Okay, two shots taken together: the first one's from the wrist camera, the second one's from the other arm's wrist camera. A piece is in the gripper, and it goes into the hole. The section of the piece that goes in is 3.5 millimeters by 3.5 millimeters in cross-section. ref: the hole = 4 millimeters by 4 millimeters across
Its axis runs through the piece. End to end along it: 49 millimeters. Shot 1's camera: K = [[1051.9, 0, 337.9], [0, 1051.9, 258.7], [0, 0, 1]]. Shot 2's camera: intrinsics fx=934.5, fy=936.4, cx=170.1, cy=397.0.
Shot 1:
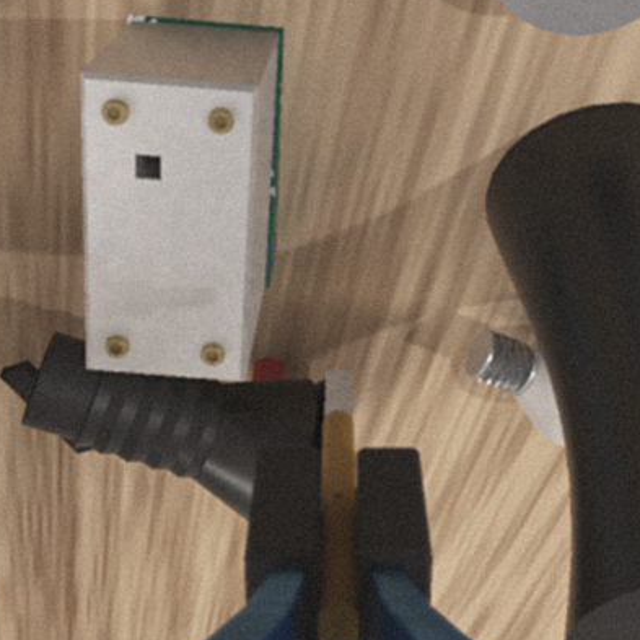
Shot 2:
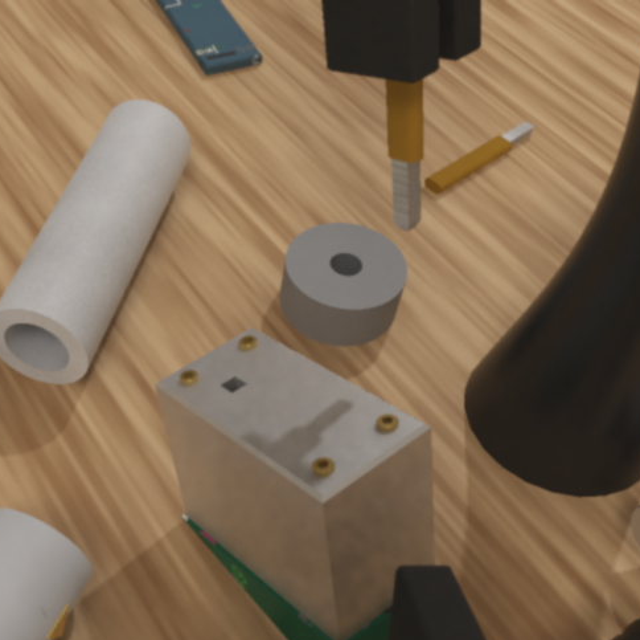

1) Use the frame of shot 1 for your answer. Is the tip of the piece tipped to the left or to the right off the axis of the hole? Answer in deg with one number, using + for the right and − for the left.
-1
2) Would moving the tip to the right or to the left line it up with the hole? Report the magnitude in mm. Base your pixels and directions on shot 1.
left, 34.7 mm
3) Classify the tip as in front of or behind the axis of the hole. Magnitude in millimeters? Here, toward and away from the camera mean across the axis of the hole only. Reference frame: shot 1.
behind, 12.4 mm
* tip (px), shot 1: [338, 376]
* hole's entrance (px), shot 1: [148, 167]
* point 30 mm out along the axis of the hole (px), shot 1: [105, 242]
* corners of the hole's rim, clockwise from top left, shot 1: [135, 153], [161, 156], [161, 180], [135, 178]
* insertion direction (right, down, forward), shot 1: [0.02, -0.40, 0.91]
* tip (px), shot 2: [407, 228]
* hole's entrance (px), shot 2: [233, 384]
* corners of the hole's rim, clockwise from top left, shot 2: [219, 385], [235, 376], [247, 383], [232, 393]
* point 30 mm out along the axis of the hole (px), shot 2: [210, 256]
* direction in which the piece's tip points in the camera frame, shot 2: [0.17, 0.79, 0.59]
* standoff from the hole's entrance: 27.2 mm
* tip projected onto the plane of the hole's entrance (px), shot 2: [412, 348]
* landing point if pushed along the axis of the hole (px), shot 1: [342, 292]
